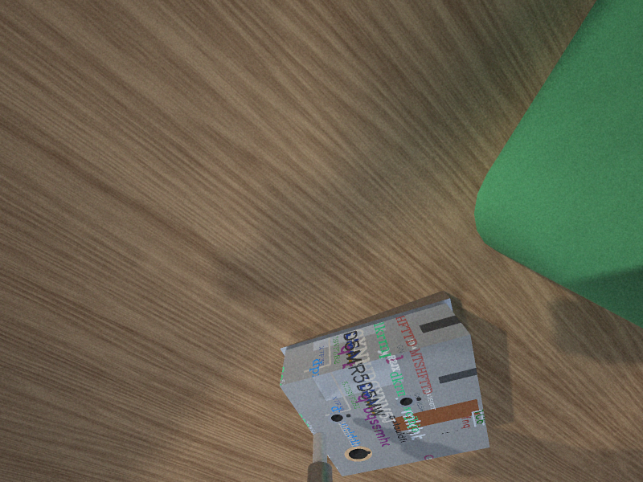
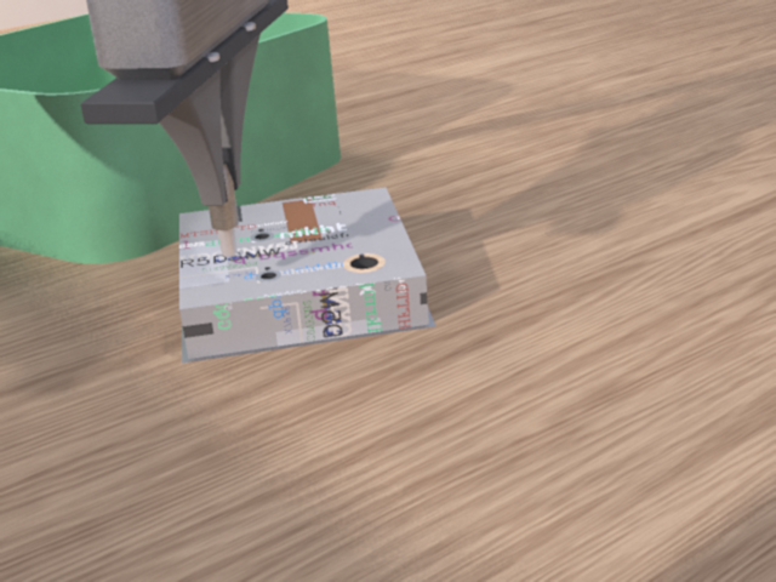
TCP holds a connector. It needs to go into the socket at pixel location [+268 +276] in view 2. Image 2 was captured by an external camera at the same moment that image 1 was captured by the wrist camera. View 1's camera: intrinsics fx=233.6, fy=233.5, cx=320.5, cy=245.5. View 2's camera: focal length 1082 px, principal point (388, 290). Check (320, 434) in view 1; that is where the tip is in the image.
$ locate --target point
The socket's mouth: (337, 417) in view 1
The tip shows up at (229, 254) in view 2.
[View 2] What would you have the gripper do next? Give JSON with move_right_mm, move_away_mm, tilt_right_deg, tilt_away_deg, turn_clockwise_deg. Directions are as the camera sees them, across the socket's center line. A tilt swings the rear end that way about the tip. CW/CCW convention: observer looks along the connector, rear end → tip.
{"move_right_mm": 12.0, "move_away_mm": 3.9, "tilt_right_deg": 0, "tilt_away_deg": 0, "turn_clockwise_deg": 0}
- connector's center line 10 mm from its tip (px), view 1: (319, 464)
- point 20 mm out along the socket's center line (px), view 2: (261, 223)
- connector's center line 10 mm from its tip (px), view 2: (225, 227)
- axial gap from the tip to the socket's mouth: 11.8 mm
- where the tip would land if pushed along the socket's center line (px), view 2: (234, 285)
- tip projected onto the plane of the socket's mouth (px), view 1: (320, 404)
